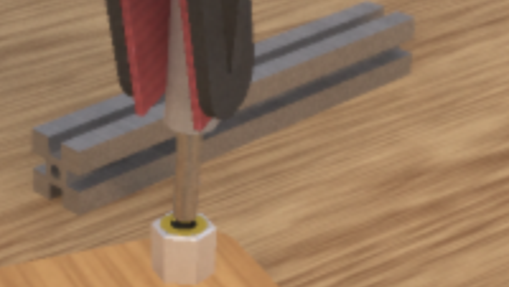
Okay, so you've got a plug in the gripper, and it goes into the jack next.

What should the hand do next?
Tilt the plug's back end 2.2° left and 3.1° to the far side, pivoting on its lower end. Move the plug 2.8 mm to the far side. Then guide it straight in.
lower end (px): [184, 218]
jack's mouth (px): [183, 224]
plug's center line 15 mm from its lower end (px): [189, 137]
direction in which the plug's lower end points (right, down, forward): [-0.02, 0.87, 0.49]
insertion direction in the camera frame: [0.02, 0.90, 0.44]
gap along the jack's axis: 2.7 mm
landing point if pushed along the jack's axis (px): [184, 232]
